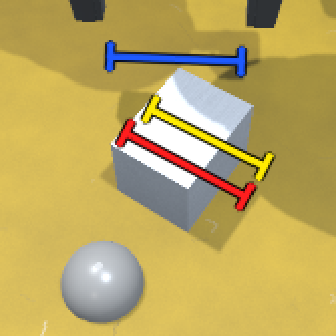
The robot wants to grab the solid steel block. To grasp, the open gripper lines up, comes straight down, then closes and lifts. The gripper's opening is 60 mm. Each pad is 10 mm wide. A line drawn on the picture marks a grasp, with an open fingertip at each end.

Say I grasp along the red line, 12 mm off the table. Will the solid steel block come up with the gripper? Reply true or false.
true
